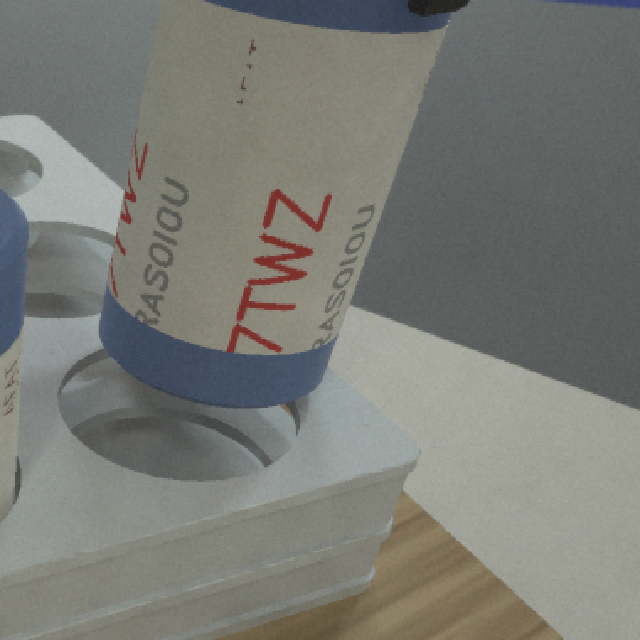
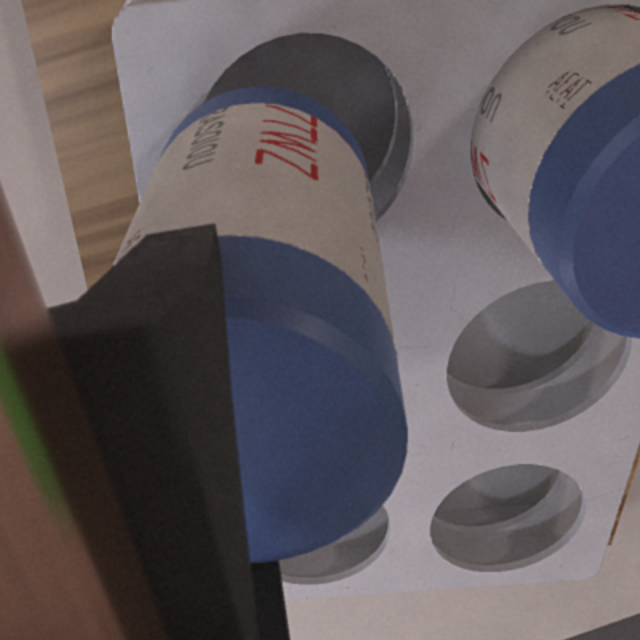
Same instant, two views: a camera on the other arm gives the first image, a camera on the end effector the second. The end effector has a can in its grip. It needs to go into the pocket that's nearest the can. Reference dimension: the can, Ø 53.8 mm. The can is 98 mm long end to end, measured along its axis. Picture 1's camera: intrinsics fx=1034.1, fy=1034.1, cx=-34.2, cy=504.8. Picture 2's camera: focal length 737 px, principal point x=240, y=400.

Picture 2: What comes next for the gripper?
Tilt the can's tail end 6 deg right, pivoting on its leading end. Shift the can 12.2 mm right and 5.2 mm closer to the camera. Then push it straight in.
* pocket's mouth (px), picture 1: x=177, y=404
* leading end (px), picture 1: x=208, y=352
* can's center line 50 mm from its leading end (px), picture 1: x=265, y=142
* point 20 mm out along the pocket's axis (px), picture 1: x=190, y=331
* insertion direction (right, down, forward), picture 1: [-0.01, 0.75, 0.66]
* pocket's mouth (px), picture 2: x=303, y=153
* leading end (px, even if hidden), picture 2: x=262, y=194
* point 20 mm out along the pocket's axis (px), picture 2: x=310, y=181
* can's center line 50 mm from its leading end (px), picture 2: x=249, y=294
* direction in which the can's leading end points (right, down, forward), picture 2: [0.08, -0.62, 0.78]
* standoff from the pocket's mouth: 7.7 mm
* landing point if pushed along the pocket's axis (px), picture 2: x=260, y=183
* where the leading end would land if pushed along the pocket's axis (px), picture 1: x=203, y=378

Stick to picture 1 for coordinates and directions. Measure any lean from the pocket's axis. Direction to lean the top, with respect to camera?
Toward the camera.

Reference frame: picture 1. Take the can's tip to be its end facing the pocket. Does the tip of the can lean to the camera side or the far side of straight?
It leans to the camera side, by 5°.

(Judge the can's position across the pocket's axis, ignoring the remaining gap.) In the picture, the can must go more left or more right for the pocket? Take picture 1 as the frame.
More left

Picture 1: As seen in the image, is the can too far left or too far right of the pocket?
Too far right

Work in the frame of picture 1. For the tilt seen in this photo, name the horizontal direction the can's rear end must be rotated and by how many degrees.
Left, 4°

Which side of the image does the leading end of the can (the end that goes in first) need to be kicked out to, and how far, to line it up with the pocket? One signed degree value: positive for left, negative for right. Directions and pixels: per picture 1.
-4°
